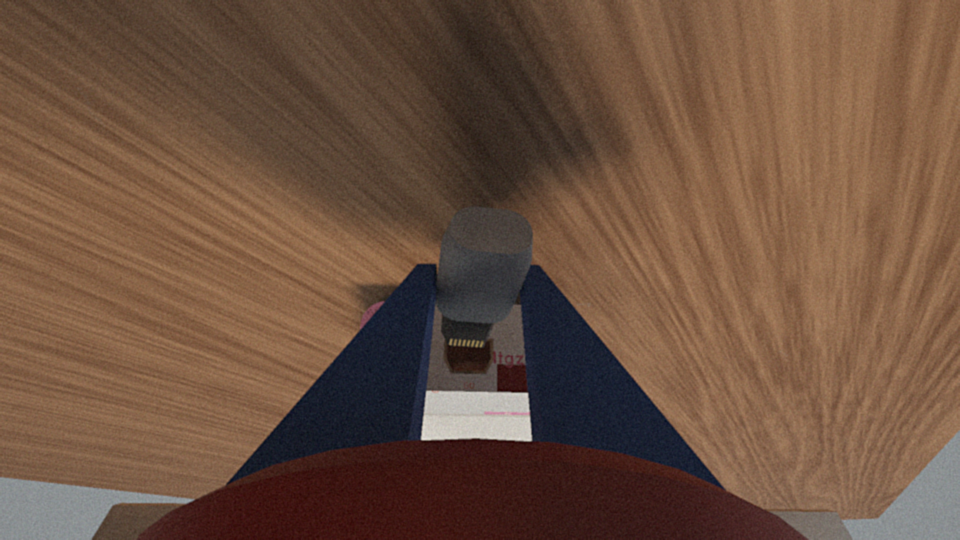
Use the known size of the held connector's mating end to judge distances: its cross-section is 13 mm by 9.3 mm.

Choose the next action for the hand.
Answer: Tilt the held connector's rear end 6° to the left, pivoting on its leading end. Move the held connector 1.1 mm to the right and 2.8 mm away from the viewer. Then slide it straight in.
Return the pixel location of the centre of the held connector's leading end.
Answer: [465, 330]
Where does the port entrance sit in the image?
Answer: [468, 355]
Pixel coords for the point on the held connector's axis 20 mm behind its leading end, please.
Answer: [476, 290]
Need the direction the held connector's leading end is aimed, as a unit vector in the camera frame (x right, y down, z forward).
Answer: [-0.14, 0.56, 0.81]
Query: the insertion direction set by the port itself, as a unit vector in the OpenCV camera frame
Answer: [-0.04, 0.56, 0.83]
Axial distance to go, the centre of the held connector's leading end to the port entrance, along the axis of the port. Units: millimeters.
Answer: 23.1 mm
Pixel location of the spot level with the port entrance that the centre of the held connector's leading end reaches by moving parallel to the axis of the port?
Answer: [464, 363]
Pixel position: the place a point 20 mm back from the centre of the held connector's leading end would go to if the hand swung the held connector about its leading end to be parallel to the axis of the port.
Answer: [467, 290]
